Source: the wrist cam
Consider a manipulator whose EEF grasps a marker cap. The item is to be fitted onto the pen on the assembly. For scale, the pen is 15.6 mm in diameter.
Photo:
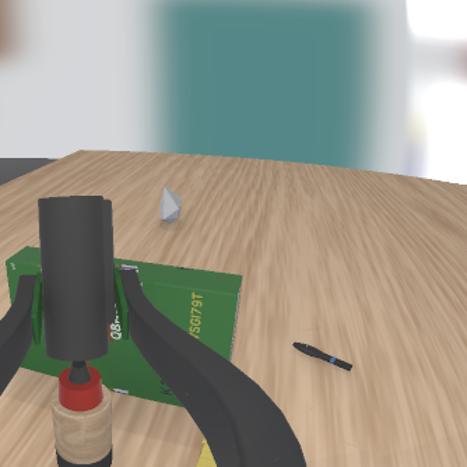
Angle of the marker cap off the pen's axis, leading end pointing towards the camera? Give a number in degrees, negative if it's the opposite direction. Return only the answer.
19
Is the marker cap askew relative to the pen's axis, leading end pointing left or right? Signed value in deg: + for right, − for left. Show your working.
Leading end at x=77, y=351
30 mm back along its center line: x=73, y=258
If it were straight, that would be at x=72, y=267
The difference has a component of 1.7 px right
At about 3.33 px/mm, that's 1.7 / 3.33 = 0.5 mm
Its back end leans asin(0.5 / 30) = 1° that way, so its leading end points left
So: -1
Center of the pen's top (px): x=78, y=363
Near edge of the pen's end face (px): x=79, y=368
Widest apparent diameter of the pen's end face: 14 px
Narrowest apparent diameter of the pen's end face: 8 px
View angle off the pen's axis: 53 degrees
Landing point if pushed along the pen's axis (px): x=78, y=363
